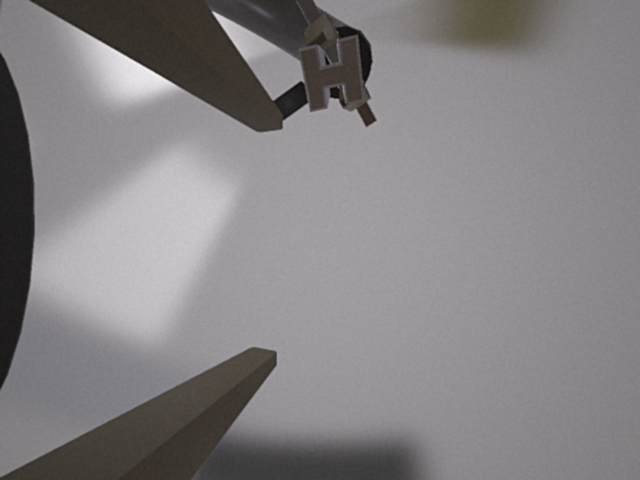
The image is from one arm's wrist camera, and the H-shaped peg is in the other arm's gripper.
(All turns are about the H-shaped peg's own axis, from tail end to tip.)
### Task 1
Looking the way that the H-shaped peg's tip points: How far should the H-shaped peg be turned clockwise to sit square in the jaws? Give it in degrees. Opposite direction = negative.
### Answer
+23
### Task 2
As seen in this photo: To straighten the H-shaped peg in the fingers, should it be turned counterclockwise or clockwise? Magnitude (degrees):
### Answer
Counterclockwise, 23°
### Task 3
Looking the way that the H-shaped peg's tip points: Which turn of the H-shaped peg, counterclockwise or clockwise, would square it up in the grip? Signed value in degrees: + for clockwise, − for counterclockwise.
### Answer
+23
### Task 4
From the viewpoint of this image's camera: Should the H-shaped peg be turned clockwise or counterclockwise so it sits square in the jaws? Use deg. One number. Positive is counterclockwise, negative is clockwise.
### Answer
+23
